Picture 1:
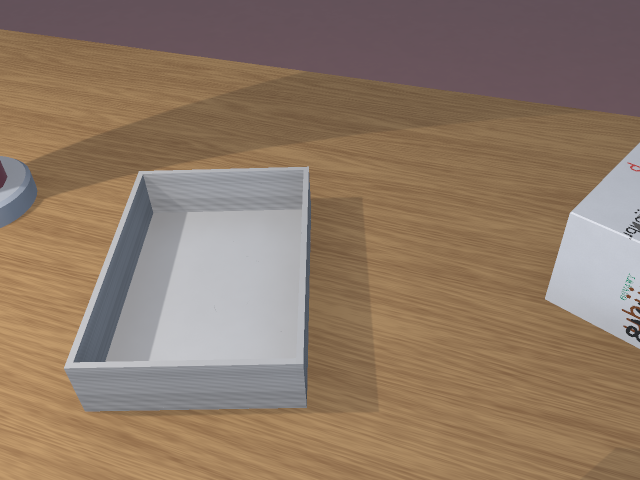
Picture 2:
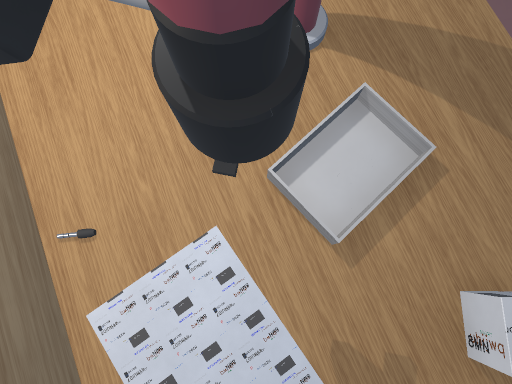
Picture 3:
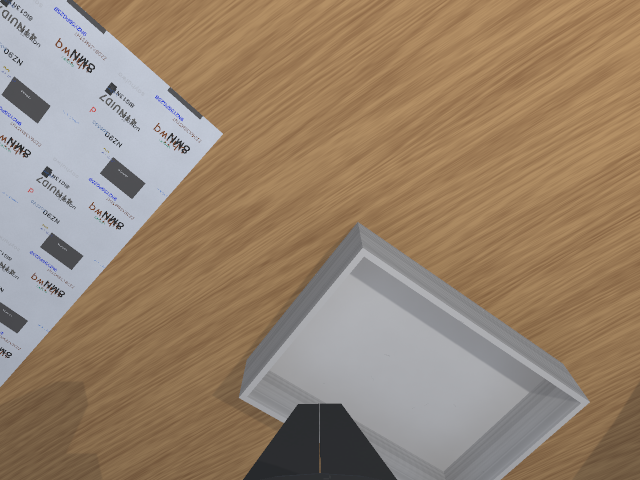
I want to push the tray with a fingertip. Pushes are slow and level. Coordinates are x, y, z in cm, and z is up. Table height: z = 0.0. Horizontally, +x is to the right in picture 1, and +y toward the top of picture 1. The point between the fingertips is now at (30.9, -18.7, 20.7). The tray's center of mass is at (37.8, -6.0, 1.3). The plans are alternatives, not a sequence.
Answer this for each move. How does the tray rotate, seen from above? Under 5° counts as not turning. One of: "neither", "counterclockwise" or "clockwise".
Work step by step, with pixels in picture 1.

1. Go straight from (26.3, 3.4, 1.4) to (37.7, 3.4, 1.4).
Center of mass: (213, 281)
Path: (86, 200) to (226, 197)
Looking along the push, its line passes 9.4 cm left of the center of mass.
Pushing on the left turns it clockwise.
Answer: clockwise

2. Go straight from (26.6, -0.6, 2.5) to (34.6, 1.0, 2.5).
Center of mass: (213, 281)
Path: (70, 222) to (180, 206)
Looking along the push, its line passes 7.5 cm left of the center of mass.
Pushing on the left turns it clockwise.
Answer: clockwise
